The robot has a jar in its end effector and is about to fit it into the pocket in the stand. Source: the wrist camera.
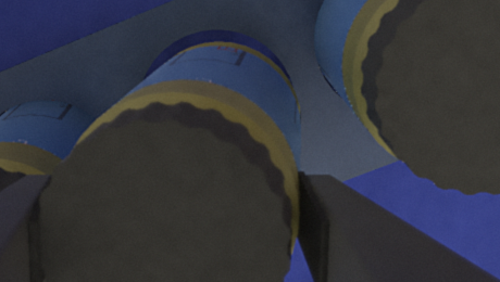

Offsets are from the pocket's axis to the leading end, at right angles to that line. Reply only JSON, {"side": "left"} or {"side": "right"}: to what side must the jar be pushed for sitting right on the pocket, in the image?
{"side": "left"}

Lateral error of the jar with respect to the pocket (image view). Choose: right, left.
Right

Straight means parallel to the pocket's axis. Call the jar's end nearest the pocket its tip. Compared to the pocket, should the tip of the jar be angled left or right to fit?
Left.

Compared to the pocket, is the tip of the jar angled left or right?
Right.

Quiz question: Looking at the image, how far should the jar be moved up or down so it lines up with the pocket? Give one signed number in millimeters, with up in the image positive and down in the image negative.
+1.2 mm
